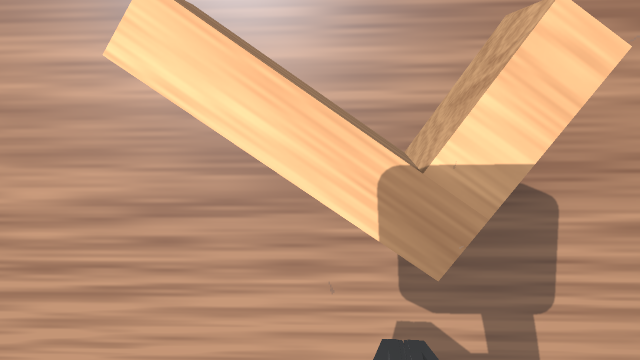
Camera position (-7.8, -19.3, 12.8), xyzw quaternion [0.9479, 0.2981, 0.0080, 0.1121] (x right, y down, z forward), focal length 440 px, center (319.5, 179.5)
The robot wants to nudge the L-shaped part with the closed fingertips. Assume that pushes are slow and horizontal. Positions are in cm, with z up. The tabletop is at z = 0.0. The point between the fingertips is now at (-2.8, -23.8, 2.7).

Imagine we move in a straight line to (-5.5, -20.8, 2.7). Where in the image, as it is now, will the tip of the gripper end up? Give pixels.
(385, 191)

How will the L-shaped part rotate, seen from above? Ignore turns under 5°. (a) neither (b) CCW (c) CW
b
